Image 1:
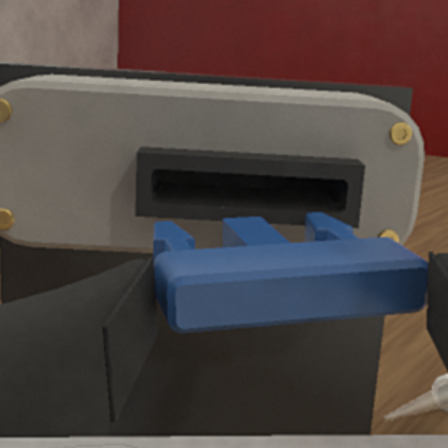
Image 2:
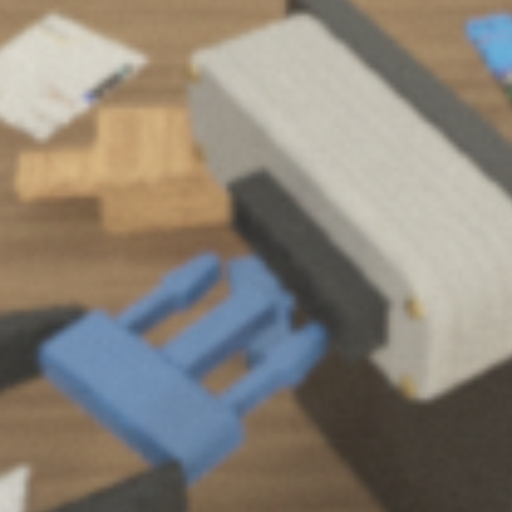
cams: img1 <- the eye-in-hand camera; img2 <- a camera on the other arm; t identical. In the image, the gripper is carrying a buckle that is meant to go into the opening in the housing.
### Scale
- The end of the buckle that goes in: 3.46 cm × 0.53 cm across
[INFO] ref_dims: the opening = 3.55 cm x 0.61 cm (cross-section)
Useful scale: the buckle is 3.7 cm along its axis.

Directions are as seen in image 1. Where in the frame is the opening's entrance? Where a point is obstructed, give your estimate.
(249, 191)
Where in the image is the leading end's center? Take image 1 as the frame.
(240, 231)
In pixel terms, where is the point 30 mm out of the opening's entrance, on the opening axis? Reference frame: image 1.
(257, 225)
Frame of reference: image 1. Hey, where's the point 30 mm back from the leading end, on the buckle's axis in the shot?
(289, 281)
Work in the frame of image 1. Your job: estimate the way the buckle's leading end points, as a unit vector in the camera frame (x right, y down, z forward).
[-0.23, -0.35, 0.91]
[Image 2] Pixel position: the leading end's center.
(266, 299)
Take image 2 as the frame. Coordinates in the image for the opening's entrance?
(286, 271)
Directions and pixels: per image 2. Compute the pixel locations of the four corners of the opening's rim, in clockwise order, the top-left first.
(235, 201), (341, 321), (340, 345), (236, 225)
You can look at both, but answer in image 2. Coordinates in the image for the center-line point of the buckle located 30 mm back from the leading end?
(140, 394)
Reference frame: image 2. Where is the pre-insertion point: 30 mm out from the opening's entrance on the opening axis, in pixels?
(136, 339)
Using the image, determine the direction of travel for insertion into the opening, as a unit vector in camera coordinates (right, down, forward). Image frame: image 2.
[0.82, -0.40, 0.40]
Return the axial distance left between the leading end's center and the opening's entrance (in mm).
3.5 mm
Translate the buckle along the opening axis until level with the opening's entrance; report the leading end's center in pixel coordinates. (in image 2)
(283, 292)
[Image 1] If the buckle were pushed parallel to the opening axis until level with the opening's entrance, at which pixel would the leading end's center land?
(240, 227)
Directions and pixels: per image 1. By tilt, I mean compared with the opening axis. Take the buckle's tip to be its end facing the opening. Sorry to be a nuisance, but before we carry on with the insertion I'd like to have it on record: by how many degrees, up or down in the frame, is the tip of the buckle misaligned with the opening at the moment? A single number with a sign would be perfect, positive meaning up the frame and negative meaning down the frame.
+2.3°
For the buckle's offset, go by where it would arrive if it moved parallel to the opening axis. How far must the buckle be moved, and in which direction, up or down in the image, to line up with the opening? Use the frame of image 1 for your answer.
6.6 mm up
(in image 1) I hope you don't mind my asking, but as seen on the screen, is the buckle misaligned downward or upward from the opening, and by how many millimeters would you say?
Downward, 6.6 mm
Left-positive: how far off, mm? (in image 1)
1.7 mm
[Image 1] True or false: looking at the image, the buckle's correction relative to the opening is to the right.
True
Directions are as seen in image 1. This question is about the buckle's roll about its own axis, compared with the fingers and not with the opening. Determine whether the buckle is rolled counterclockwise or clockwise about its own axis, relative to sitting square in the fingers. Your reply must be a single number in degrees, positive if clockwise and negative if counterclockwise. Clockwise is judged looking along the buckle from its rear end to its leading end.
2.4
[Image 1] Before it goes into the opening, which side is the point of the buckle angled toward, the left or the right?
It's angled toward the left.
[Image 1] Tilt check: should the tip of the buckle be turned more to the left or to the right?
right
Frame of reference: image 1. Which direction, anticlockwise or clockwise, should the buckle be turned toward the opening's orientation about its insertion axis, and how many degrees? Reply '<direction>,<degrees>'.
clockwise,3.8
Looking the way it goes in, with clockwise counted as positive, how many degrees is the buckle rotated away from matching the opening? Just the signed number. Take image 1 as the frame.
-3.8
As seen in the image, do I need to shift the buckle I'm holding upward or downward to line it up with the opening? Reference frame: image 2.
upward
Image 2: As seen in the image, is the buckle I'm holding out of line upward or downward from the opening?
downward
